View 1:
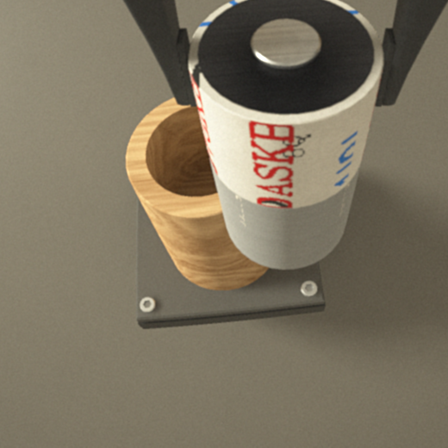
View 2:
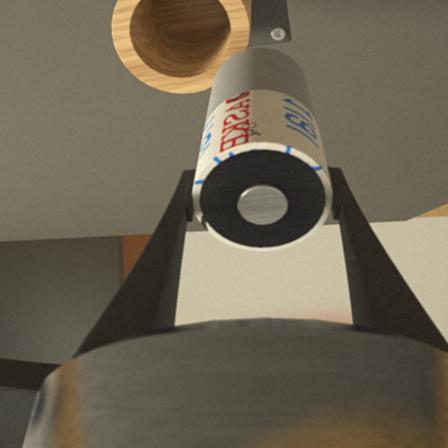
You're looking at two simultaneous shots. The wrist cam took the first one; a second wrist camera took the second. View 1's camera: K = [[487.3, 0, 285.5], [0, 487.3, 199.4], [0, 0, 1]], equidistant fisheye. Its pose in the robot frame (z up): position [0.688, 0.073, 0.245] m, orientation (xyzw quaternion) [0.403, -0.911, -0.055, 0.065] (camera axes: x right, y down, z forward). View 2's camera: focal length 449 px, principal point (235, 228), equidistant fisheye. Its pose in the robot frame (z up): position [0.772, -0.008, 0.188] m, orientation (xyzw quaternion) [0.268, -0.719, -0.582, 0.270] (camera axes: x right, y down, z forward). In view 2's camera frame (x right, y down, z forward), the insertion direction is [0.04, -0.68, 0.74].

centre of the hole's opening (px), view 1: (199, 147)
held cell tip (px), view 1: (285, 212)
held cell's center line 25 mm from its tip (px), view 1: (285, 162)
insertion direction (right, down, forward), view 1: [0.00, 0.48, 0.88]
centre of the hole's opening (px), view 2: (179, 31)
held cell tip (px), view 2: (260, 91)
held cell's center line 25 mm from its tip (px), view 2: (261, 126)
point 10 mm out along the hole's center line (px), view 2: (174, 41)
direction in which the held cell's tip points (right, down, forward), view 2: [0.04, -0.68, 0.74]
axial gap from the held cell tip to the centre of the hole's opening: 1 mm
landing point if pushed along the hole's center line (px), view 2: (260, 89)
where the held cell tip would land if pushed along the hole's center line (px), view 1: (285, 215)

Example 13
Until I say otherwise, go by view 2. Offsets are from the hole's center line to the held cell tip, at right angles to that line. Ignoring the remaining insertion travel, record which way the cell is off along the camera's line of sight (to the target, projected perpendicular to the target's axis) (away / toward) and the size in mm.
Away, 16 mm

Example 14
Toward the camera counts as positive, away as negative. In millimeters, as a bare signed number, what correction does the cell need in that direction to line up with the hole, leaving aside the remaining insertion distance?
16

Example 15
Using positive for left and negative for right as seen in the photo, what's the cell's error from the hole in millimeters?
-30 mm

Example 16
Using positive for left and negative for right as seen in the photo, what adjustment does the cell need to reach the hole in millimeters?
+30 mm

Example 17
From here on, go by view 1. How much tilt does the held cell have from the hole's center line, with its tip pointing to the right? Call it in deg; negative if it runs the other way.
0
